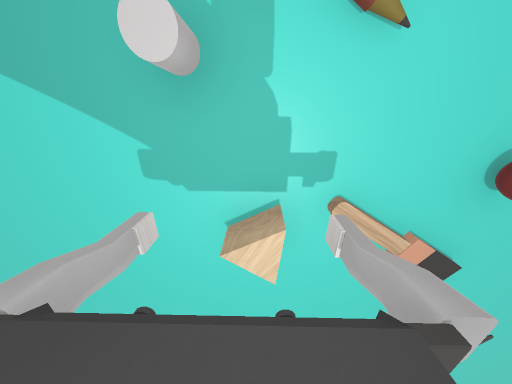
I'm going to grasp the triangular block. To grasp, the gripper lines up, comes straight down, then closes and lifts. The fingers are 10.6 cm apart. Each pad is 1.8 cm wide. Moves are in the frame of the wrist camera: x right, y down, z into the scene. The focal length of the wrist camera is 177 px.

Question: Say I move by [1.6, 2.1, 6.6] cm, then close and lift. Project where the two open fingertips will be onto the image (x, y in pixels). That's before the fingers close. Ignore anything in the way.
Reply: [209, 233] and [316, 235]

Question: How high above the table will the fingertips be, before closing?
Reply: 1.2 cm

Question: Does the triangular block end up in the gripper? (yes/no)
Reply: yes

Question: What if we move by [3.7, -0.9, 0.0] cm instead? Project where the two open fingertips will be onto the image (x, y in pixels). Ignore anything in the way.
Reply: [216, 209] and [387, 212]

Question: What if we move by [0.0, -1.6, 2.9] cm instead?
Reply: [177, 197] and [312, 198]
